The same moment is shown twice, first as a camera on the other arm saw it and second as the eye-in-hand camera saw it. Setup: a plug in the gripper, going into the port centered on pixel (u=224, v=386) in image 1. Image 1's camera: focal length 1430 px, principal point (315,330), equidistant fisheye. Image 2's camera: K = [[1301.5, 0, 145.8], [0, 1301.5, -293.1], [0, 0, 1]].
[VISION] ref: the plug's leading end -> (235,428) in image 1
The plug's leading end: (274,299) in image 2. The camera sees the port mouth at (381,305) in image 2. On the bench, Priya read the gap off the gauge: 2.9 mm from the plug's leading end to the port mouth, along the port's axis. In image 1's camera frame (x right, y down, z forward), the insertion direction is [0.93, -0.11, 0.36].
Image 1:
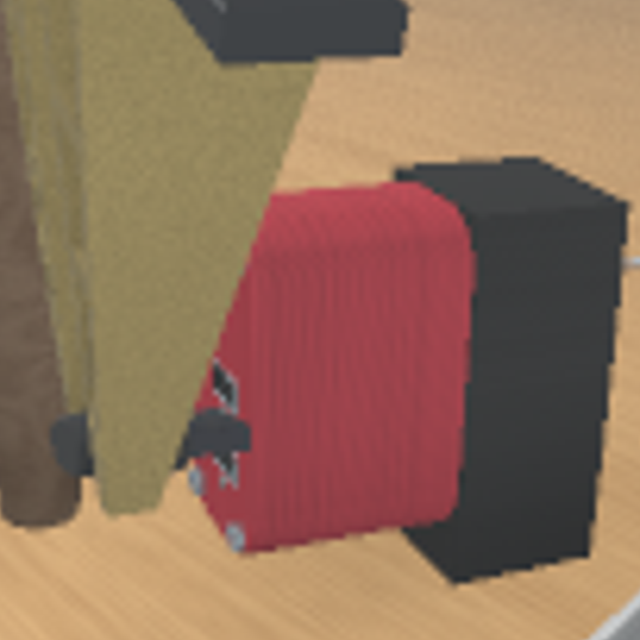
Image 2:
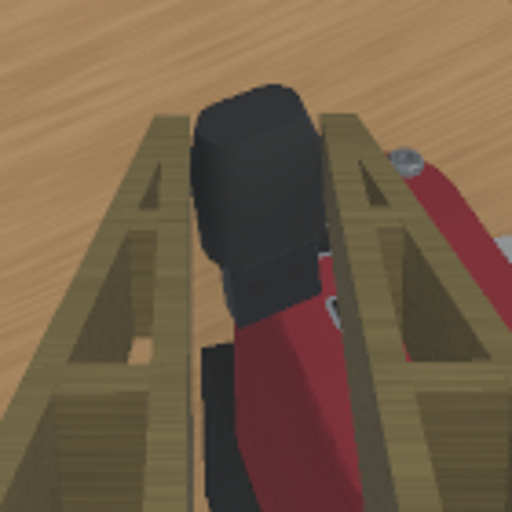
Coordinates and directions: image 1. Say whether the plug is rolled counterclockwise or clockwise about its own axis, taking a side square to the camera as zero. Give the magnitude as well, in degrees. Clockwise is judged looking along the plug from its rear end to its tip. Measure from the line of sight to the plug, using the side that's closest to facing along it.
Can't tell exactly from this view: probably between 31 degrees clockwise and 11 degrees counterclockwise. A closer look or another angle would help.
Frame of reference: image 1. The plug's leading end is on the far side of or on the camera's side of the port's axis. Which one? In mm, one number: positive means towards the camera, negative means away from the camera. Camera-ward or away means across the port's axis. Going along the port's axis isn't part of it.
+12.2
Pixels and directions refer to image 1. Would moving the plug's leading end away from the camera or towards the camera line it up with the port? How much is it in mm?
12.2 mm away
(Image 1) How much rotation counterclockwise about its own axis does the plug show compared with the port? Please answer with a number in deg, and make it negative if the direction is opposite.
+8
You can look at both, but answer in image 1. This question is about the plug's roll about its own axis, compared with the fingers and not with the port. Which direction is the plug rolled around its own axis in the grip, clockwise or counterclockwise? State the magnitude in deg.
23 degrees counterclockwise
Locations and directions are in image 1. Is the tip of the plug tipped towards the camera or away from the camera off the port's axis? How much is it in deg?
9 degrees away
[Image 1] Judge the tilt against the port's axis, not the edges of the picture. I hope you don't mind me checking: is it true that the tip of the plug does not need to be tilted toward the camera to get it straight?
No
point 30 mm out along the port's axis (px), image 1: (60,408)
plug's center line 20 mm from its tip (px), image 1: (126,441)
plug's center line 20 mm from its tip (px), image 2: (258,181)
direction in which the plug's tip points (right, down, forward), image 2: [0.14, 0.91, 0.39]
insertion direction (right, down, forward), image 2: [0.04, 0.96, 0.29]
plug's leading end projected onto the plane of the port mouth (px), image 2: (274,318)
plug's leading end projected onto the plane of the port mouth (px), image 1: (251,426)
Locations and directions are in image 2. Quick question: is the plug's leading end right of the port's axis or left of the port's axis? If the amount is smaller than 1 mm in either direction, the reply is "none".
left
